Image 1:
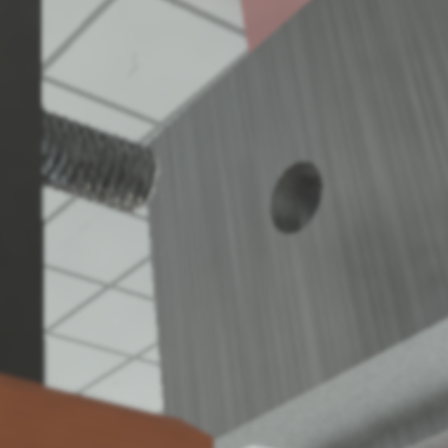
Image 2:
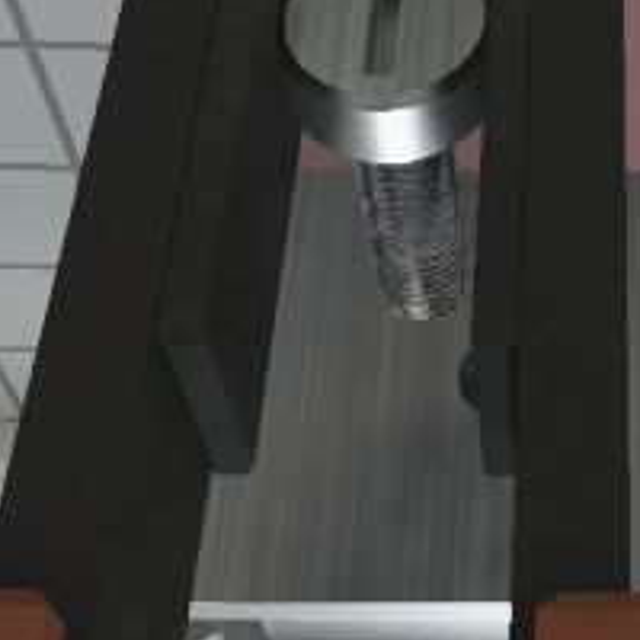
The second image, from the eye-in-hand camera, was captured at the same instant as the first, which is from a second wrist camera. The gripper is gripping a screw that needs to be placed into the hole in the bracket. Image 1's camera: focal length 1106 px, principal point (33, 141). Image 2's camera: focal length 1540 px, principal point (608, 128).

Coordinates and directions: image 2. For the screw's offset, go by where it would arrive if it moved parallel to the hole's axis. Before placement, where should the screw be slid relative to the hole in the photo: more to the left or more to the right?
It should be slid more to the right.
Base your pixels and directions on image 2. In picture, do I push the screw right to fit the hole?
Yes
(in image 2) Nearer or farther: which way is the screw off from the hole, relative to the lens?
Farther
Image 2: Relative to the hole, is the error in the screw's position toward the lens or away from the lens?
Away from the lens
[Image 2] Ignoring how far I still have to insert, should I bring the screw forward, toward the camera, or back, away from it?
I should bring it forward.
